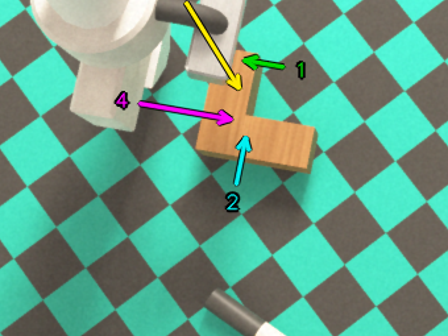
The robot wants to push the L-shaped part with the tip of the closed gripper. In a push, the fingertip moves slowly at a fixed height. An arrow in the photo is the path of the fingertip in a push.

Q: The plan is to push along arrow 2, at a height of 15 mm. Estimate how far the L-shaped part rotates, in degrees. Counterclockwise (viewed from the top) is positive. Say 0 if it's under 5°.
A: 0
